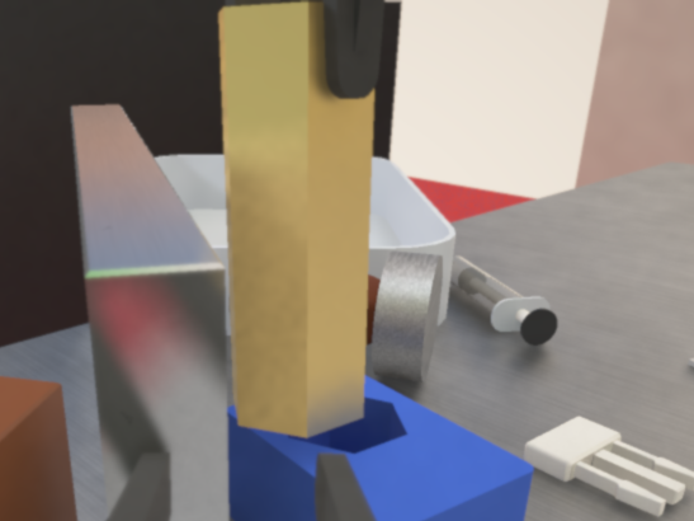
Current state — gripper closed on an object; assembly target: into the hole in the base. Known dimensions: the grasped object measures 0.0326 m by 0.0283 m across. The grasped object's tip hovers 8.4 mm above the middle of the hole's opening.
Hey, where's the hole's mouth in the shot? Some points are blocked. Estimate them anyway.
[342, 419]
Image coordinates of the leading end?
[295, 406]
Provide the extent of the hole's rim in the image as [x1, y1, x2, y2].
[282, 391, 405, 451]
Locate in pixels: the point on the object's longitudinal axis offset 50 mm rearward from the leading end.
[295, 188]
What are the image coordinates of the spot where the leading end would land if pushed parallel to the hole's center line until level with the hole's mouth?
[295, 437]
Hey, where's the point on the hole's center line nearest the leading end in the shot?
[344, 389]
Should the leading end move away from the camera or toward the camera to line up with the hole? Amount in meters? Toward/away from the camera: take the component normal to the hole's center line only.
Away, 0.0103 m
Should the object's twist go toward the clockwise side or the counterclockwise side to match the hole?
clockwise
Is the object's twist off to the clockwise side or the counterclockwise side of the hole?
counterclockwise
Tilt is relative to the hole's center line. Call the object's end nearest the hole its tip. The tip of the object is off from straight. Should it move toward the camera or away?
away
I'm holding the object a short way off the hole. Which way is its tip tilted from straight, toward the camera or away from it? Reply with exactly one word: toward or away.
toward
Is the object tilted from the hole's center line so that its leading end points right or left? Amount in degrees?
Right, 2°
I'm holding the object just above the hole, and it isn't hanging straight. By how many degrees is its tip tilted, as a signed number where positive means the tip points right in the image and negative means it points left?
2°
